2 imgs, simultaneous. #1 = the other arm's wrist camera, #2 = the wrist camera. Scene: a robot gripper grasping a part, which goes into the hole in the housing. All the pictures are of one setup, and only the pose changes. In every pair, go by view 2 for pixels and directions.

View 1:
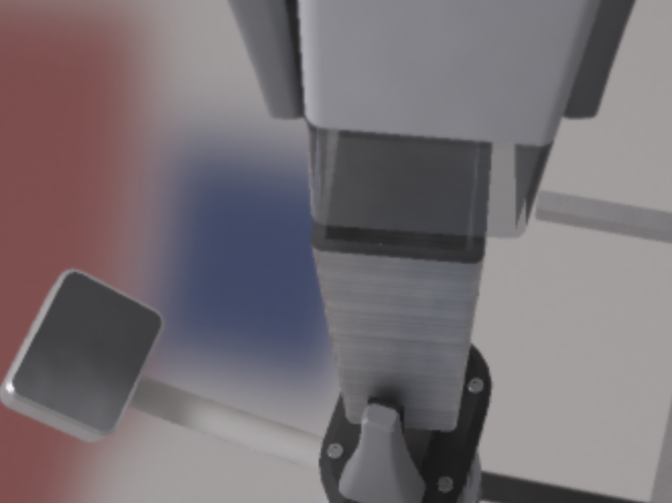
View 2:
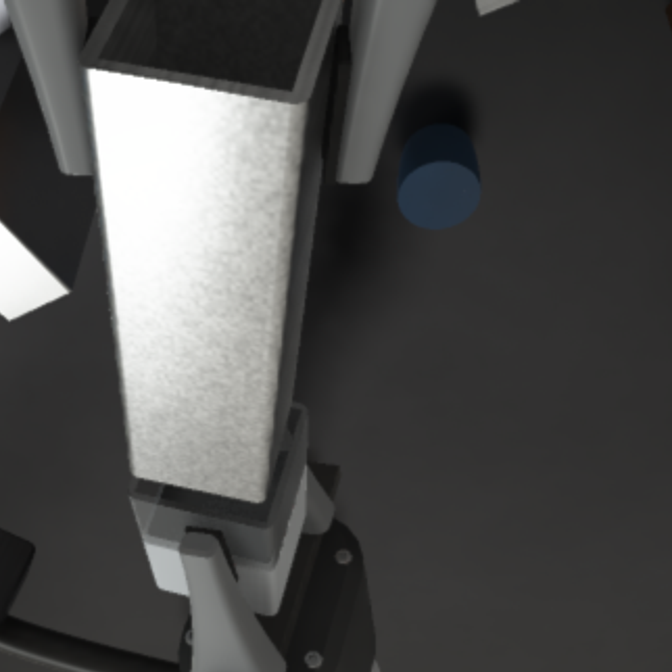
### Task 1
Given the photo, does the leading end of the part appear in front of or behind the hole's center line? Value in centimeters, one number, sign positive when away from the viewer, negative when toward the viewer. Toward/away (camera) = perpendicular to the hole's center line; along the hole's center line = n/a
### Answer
-0.2

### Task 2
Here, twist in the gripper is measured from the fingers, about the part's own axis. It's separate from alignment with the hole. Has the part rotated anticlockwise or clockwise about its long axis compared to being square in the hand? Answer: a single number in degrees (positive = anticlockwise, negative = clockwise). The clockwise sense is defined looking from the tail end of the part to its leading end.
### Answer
-13

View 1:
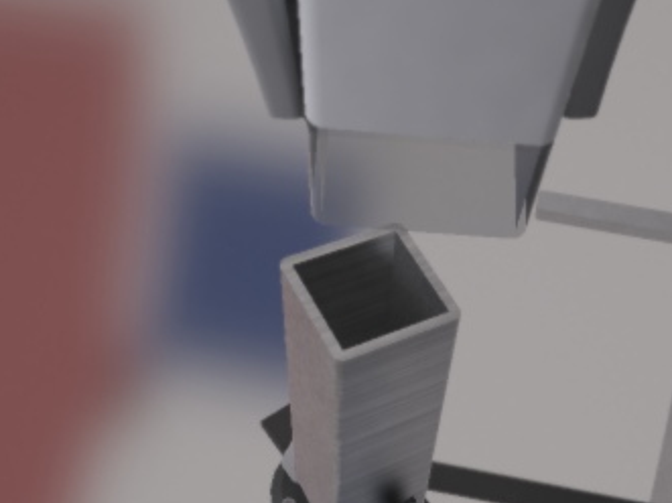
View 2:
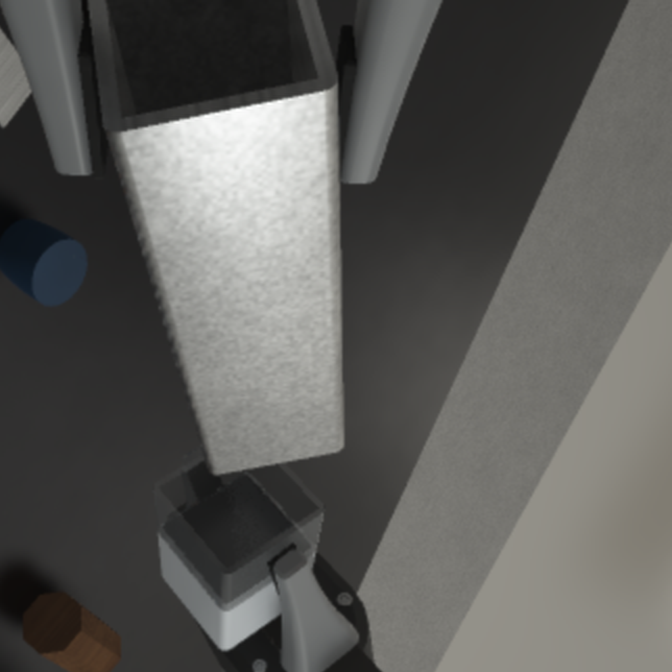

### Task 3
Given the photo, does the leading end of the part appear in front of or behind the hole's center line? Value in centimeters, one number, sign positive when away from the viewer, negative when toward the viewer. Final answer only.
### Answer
-0.5

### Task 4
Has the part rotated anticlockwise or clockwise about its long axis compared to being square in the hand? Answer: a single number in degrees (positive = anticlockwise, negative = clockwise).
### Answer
9

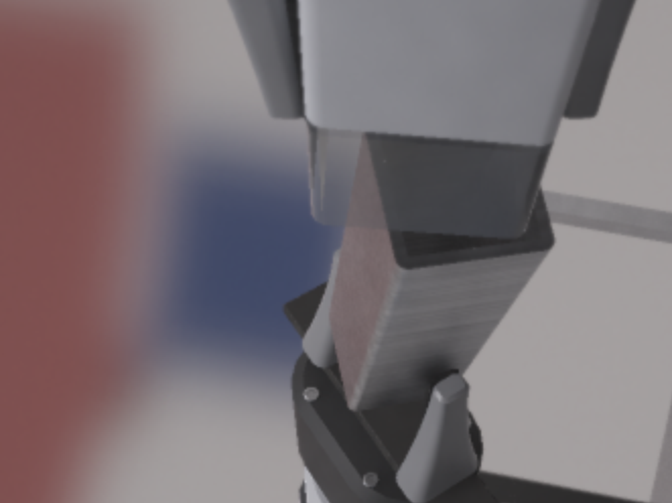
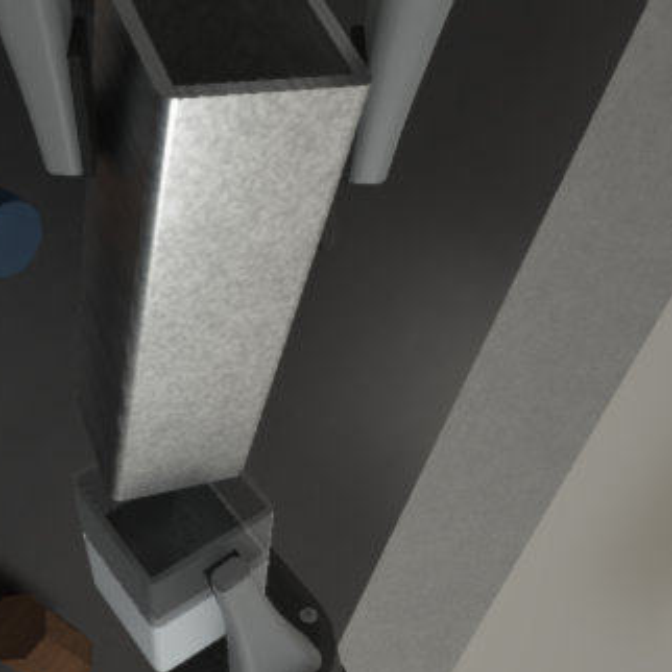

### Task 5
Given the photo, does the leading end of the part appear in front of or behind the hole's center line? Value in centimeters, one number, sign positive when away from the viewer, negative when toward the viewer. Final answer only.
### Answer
0.8

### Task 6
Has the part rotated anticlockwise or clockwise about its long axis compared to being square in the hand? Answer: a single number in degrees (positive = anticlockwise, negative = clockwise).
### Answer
21

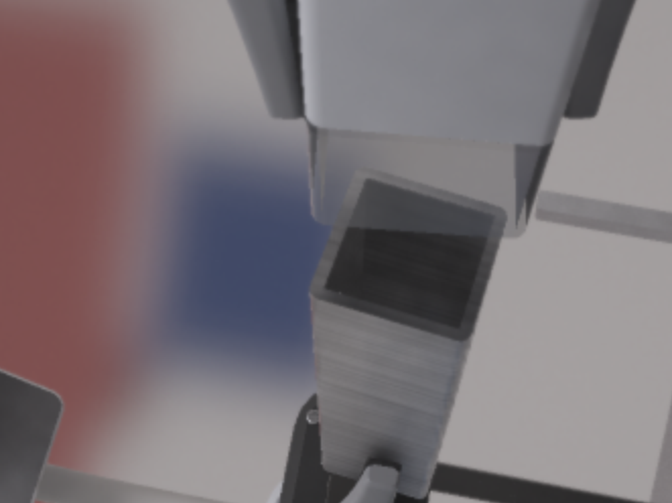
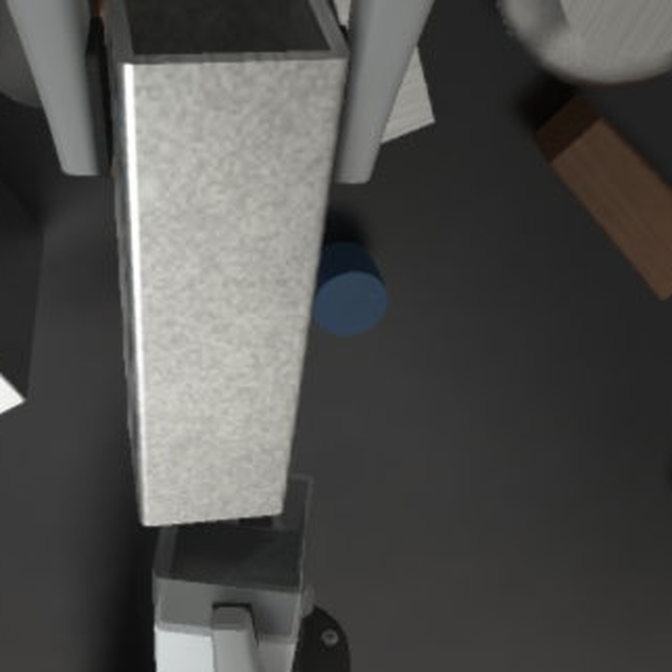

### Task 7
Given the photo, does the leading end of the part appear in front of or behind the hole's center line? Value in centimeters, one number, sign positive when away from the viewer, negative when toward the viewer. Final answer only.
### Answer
0.0

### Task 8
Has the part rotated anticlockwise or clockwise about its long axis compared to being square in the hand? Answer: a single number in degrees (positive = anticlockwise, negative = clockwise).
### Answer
9

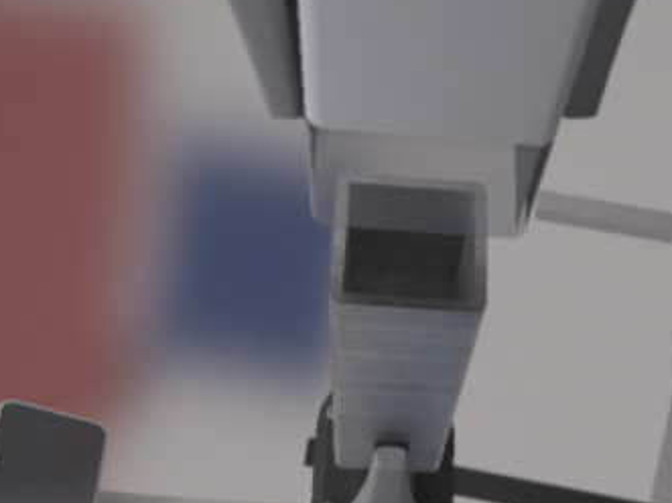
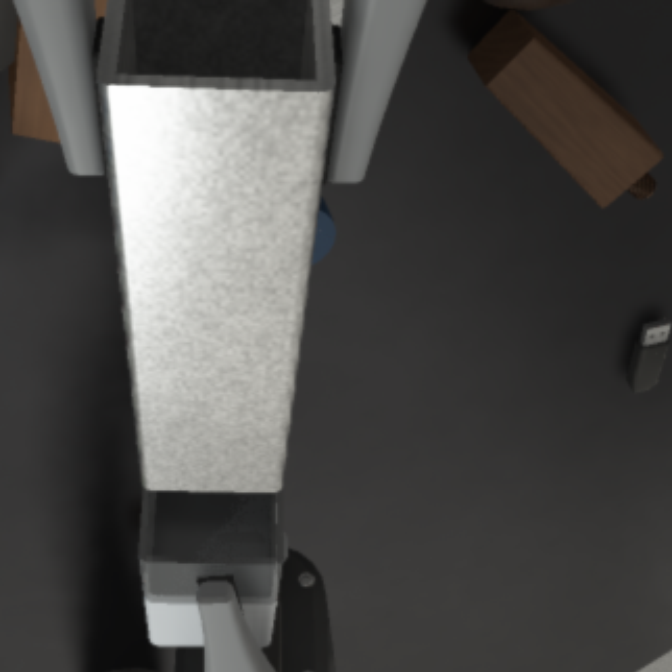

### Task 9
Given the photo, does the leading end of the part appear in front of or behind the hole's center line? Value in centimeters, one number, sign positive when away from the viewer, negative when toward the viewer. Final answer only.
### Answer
0.0

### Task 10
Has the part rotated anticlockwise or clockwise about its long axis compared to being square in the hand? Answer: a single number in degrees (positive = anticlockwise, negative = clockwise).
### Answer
0

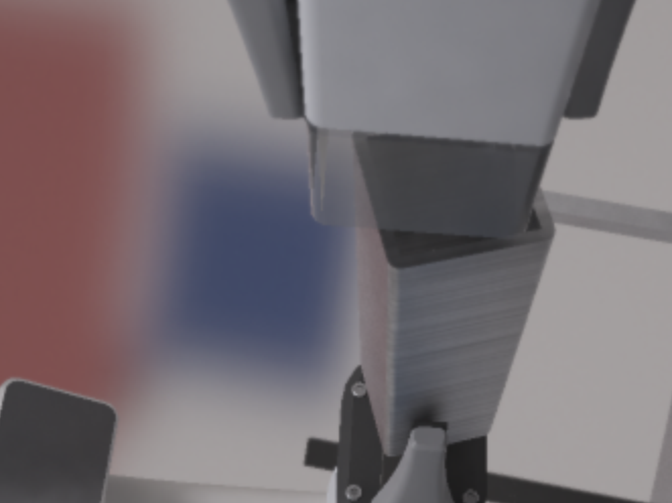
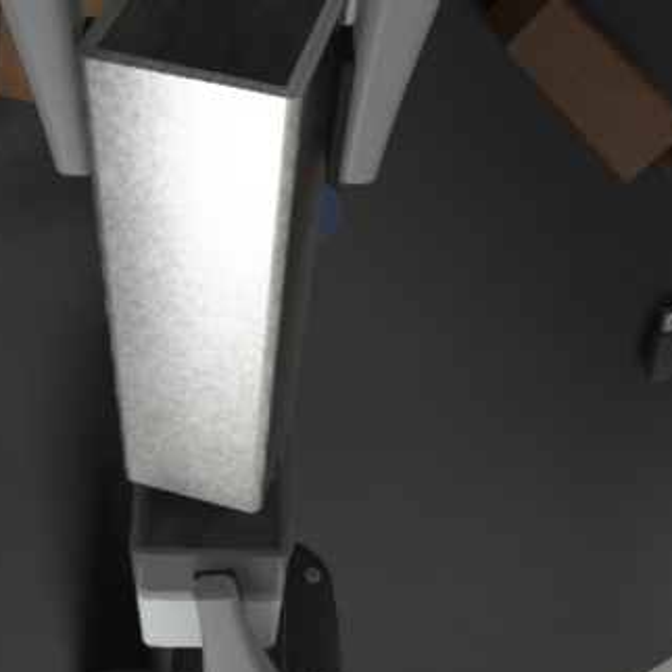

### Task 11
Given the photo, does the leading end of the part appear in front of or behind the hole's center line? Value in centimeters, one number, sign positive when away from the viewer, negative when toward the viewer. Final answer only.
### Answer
0.6

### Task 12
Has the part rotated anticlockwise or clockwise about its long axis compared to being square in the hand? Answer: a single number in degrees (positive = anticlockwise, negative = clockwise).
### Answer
-16
